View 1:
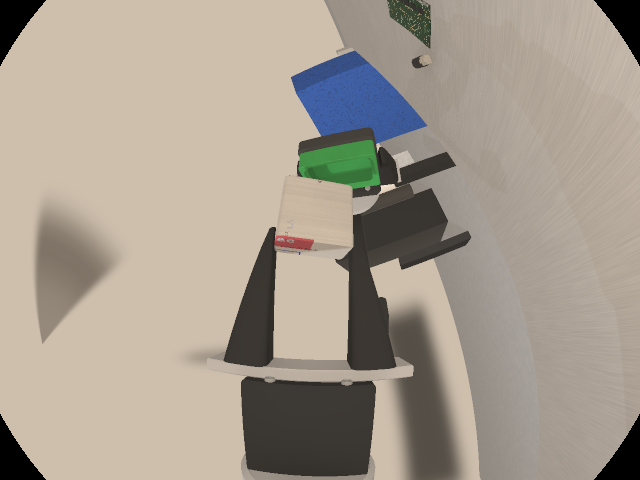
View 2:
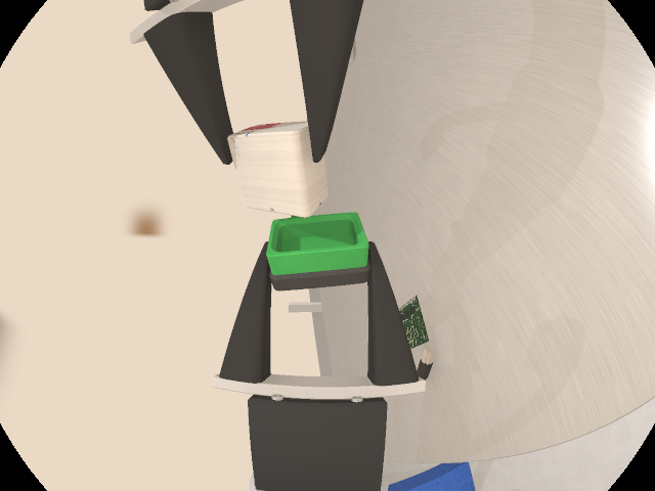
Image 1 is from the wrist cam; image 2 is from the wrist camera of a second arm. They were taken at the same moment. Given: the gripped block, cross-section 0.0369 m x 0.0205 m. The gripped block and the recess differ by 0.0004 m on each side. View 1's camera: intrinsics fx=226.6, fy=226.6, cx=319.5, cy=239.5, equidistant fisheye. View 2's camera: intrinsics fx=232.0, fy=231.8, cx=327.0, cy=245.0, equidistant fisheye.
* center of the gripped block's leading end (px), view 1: (316, 190)
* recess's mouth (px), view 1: (341, 176)
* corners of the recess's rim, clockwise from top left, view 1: (305, 171), (369, 159), (374, 182), (317, 191)
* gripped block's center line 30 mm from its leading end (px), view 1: (312, 239)
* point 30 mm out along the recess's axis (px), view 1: (342, 219)
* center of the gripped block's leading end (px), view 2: (285, 201)
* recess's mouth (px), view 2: (316, 231)
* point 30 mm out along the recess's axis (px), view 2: (310, 172)
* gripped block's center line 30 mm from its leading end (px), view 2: (274, 140)
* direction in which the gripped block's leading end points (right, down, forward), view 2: [0.08, 0.77, 0.64]
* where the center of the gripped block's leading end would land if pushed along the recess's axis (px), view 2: (289, 224)
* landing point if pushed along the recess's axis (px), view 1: (317, 172)
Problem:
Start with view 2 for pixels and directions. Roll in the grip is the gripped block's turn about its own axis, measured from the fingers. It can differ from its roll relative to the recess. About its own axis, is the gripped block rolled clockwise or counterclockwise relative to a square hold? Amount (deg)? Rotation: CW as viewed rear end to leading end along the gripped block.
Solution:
clockwise, 12°
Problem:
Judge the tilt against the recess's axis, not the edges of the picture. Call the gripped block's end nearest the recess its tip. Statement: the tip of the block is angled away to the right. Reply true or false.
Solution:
true
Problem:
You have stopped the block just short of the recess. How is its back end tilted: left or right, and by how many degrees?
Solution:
Left, 2°
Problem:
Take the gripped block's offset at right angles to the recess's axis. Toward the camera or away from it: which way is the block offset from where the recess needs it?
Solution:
Away
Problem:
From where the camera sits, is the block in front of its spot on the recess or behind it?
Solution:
behind
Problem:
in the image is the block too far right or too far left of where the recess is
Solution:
too far left
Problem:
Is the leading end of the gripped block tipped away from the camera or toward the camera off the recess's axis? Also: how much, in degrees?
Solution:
toward, 1°
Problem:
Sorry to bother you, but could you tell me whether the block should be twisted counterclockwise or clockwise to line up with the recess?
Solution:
Counterclockwise
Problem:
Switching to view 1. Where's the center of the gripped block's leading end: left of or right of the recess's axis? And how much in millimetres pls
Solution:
left, 15 mm
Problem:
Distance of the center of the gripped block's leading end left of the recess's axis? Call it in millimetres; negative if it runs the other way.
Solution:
+15
